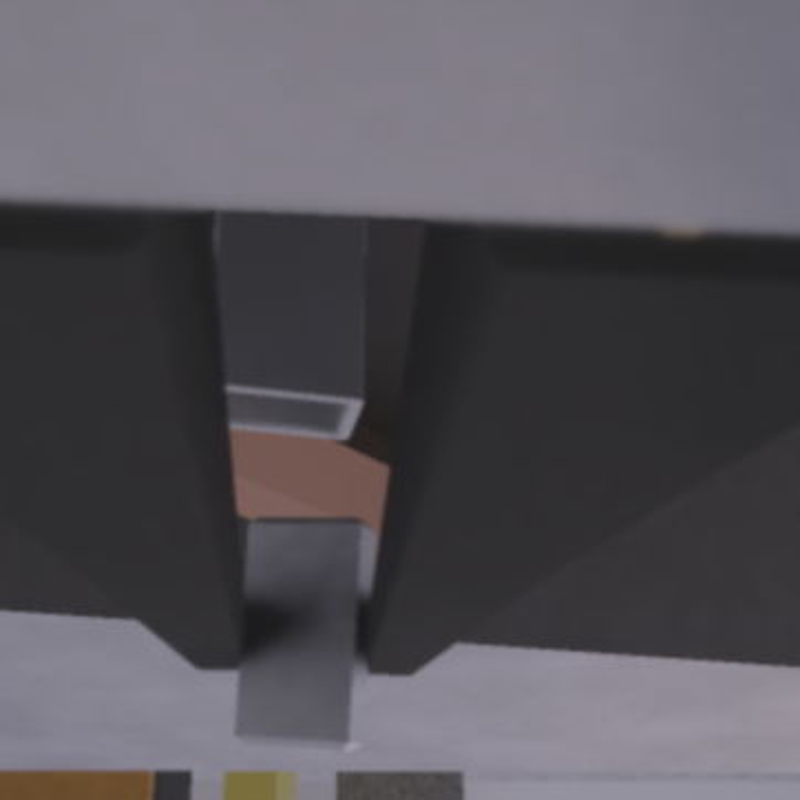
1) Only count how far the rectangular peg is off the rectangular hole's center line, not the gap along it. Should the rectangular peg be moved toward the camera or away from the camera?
away from the camera

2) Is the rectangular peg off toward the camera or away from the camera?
toward the camera

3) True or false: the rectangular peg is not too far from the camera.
True

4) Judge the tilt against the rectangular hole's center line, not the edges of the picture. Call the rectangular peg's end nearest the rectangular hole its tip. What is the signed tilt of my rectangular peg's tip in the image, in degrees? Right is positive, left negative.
2°

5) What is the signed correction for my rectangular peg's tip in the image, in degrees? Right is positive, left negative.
-2°

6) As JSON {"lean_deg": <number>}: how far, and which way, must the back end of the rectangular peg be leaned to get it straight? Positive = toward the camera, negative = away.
{"lean_deg": 14}

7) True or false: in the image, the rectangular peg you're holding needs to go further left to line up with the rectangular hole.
True

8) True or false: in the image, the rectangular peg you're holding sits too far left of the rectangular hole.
False
